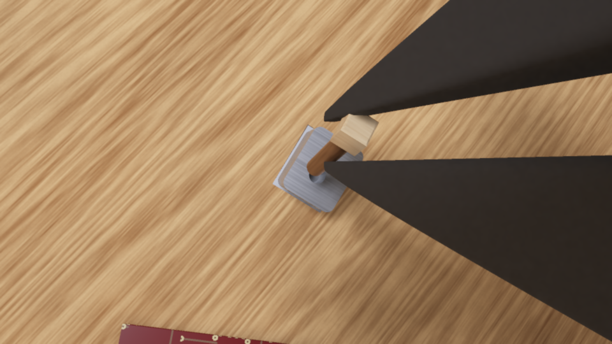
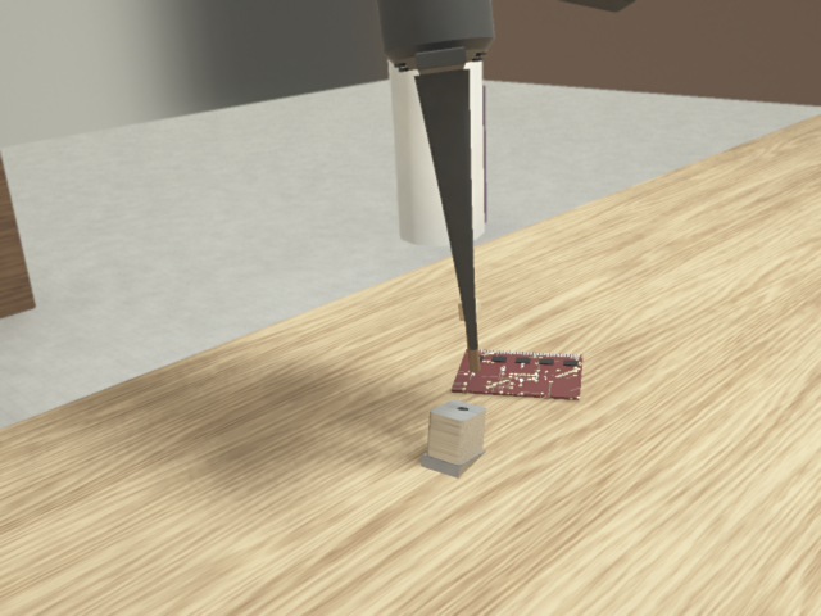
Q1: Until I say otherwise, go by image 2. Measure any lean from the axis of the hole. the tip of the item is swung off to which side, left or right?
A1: right

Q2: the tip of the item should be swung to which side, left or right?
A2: left

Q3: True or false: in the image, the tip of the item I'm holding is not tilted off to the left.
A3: True

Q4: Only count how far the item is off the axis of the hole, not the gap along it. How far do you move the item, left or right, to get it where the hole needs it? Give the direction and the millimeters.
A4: 4.0 mm left

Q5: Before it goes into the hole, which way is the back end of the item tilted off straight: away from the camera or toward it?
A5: The back end is tilted 17° toward the camera.

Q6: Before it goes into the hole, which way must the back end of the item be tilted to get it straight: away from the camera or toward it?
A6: The back end must be tilted 17° away from the camera.

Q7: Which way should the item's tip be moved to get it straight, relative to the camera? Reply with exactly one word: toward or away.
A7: toward

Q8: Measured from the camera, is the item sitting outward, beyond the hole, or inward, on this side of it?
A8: Inward
